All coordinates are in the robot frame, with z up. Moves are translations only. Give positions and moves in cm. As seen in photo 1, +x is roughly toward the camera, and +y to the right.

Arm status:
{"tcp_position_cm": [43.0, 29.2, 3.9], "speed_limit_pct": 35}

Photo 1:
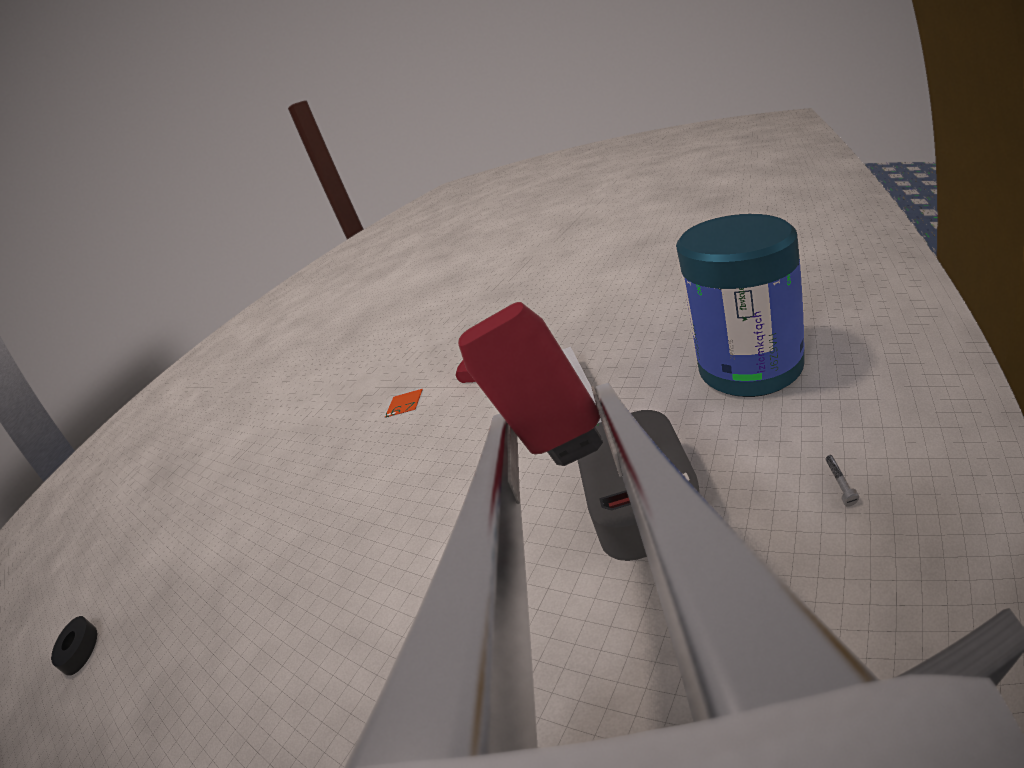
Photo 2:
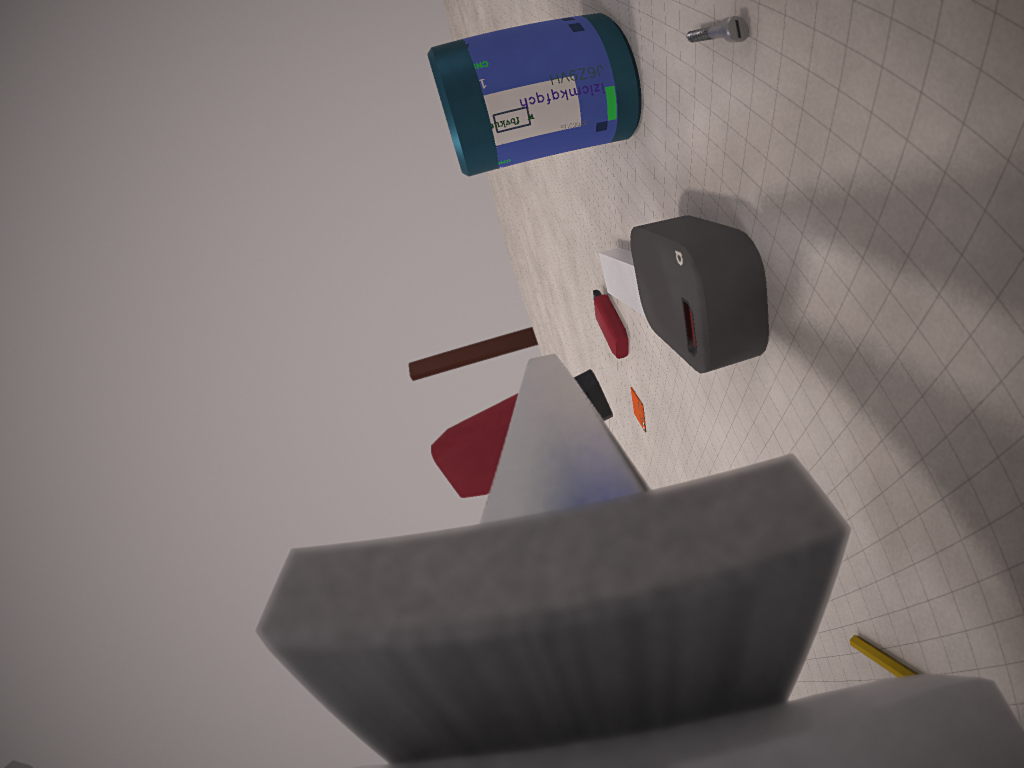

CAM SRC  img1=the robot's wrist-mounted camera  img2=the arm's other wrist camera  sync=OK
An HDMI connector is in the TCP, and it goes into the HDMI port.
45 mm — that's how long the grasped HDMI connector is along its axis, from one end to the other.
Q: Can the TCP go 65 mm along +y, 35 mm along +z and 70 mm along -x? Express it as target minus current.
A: [-7.0, 6.5, 3.5]
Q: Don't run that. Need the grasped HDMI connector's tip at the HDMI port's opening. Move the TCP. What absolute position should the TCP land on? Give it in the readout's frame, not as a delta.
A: [42.5, 30.1, 1.2]
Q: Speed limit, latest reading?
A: 35%
